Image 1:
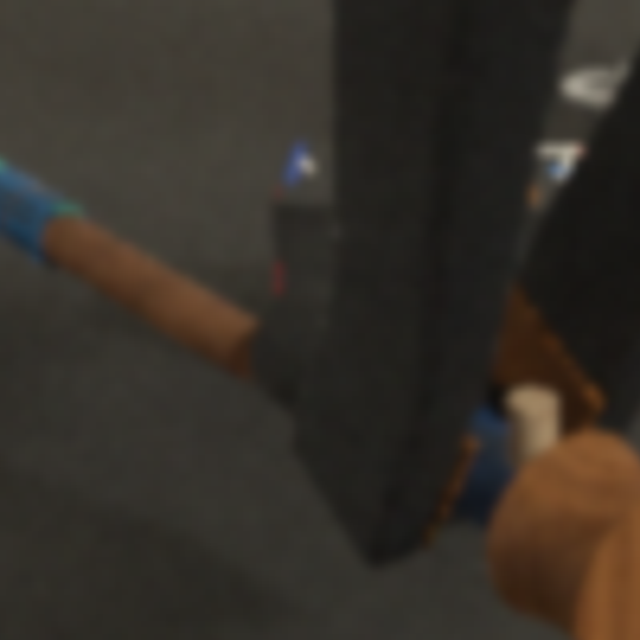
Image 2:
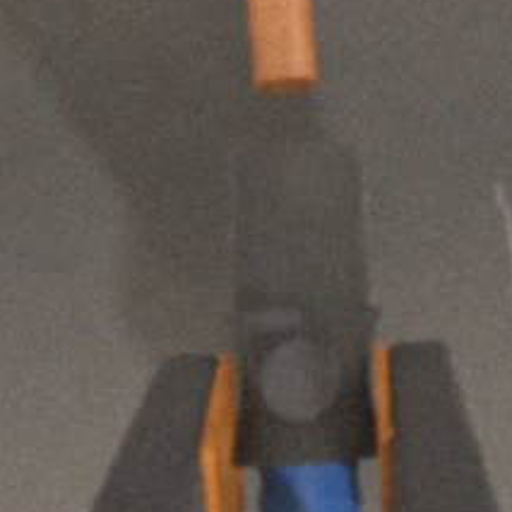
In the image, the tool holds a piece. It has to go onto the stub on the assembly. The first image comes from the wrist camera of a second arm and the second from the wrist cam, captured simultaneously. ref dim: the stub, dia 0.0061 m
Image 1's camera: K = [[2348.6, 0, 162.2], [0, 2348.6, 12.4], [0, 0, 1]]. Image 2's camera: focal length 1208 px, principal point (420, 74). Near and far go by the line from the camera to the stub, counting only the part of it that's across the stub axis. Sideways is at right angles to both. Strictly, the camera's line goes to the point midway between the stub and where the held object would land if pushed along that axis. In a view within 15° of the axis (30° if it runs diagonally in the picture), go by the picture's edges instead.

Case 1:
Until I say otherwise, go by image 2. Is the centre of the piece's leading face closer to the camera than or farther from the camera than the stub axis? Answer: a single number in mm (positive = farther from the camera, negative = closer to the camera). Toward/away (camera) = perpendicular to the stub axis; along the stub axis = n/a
-3.9
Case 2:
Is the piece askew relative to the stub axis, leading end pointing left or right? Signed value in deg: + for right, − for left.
3
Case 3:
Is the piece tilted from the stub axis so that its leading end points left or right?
right
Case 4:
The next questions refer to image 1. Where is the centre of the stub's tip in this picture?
(255, 354)
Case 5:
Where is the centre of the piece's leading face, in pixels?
(300, 342)
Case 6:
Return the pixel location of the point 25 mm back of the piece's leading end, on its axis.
(445, 442)
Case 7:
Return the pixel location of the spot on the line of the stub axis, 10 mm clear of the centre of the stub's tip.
(312, 389)
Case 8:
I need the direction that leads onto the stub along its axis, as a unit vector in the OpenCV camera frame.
[-0.54, -0.23, 0.81]
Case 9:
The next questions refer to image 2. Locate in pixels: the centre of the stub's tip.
(286, 85)
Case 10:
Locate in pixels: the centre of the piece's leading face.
(297, 150)
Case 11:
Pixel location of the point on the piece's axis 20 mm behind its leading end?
(305, 371)
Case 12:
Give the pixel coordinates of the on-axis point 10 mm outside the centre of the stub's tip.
(295, 186)
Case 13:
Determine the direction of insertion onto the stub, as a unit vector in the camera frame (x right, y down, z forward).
[-0.12, -0.96, 0.24]
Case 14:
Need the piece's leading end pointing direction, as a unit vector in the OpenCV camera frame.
[-0.06, -0.97, 0.23]
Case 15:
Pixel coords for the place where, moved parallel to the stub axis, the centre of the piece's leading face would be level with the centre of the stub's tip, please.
(290, 74)
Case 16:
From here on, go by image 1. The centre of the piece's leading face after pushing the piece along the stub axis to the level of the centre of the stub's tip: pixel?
(258, 318)
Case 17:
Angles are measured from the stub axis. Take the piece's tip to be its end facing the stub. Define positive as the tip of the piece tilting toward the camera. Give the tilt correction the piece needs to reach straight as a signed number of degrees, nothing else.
2
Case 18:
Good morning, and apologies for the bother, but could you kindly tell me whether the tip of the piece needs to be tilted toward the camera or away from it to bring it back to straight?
Toward
